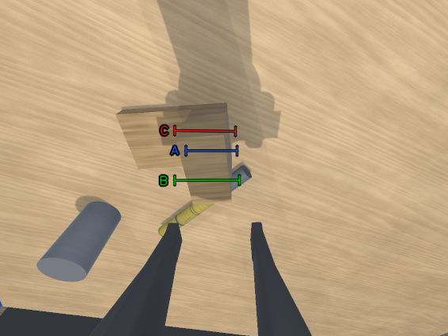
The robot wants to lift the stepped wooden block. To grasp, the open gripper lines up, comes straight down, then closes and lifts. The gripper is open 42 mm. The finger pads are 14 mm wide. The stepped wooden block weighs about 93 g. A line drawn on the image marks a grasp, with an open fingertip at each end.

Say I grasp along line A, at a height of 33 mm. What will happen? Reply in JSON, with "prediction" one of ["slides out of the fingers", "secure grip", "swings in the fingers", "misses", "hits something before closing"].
{"prediction": "secure grip"}
